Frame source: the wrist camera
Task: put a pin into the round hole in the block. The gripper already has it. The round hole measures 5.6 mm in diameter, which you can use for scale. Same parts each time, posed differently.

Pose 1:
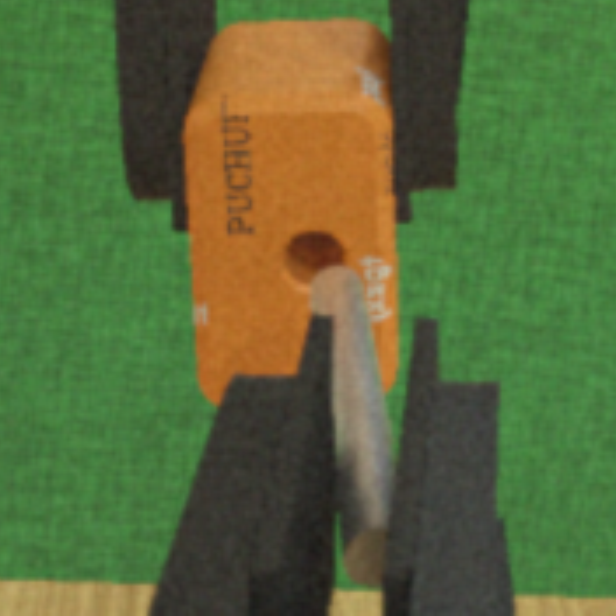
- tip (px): (336, 290)
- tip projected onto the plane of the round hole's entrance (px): (339, 250)

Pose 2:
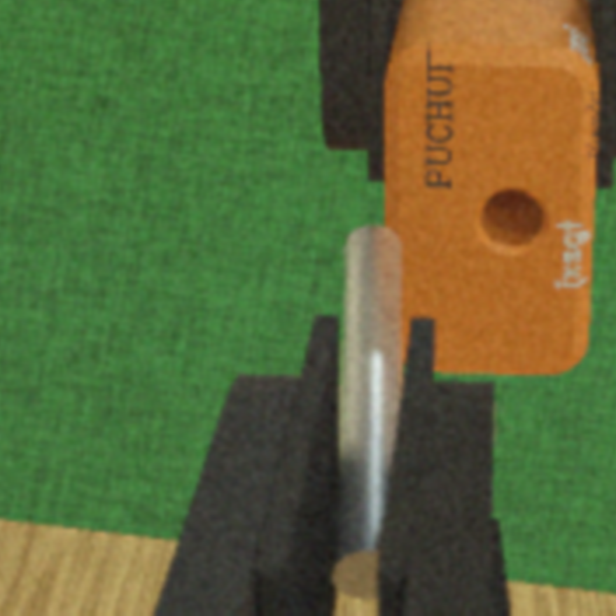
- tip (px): (373, 246)
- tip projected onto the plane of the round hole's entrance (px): (376, 229)

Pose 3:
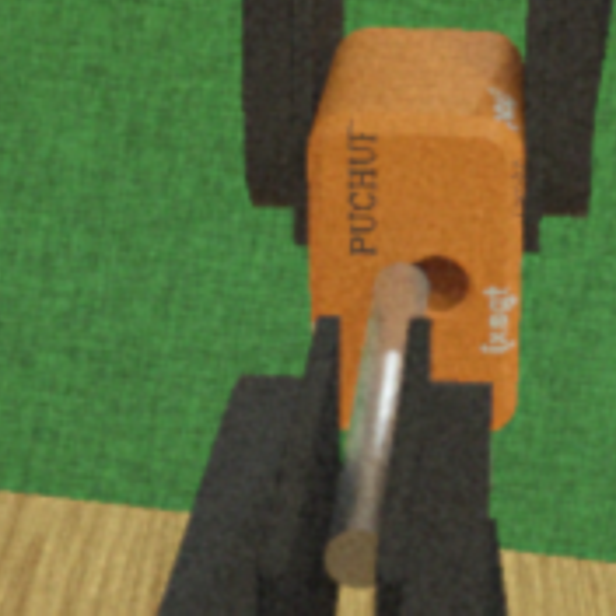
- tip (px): (401, 287)
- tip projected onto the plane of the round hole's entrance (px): (401, 285)

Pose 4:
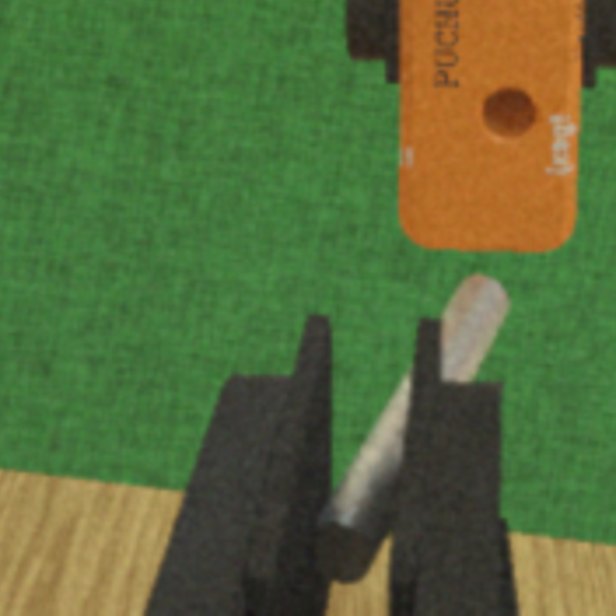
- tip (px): (482, 300)
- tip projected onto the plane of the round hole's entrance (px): (490, 159)

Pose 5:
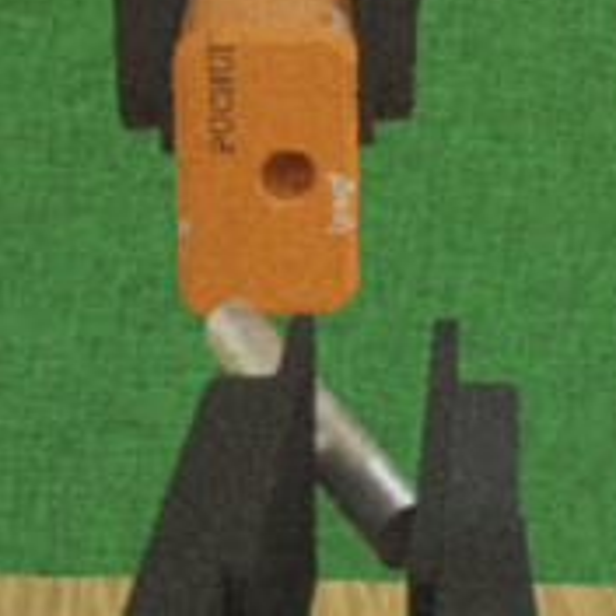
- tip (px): (231, 326)
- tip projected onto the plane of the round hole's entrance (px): (246, 178)

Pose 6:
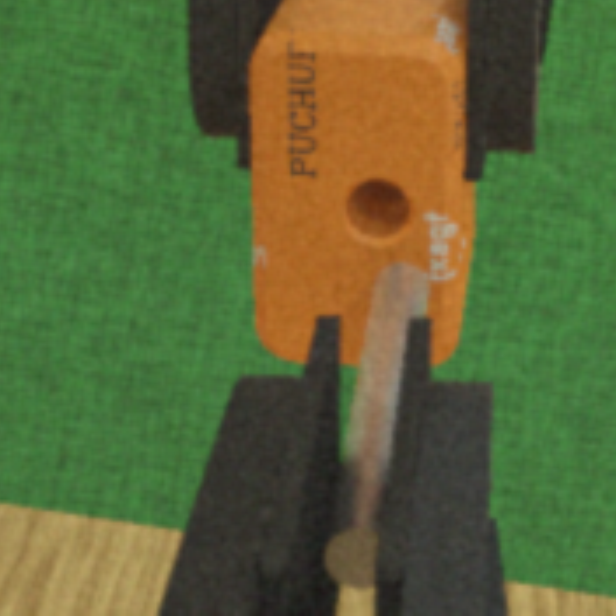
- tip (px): (401, 287)
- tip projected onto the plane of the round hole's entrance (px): (403, 278)

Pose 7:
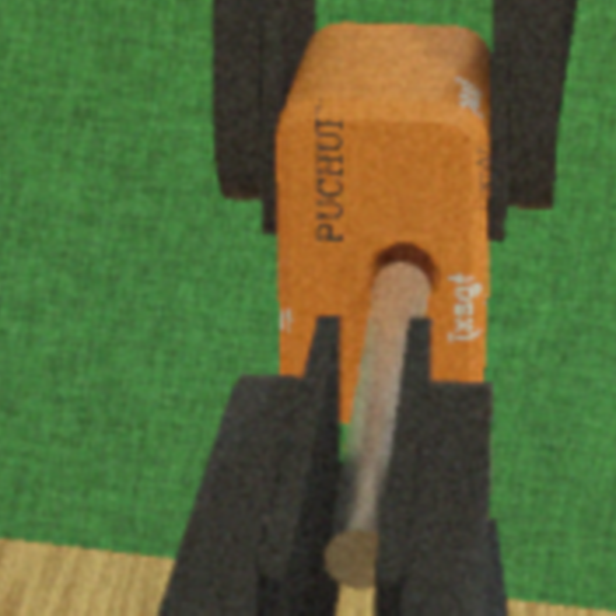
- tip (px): (401, 287)
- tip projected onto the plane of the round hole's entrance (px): (403, 274)

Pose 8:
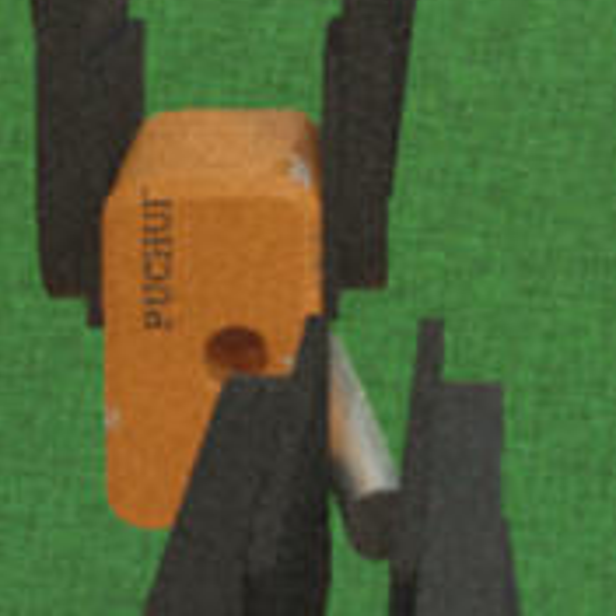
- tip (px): (318, 358)
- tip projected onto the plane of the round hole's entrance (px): (319, 354)
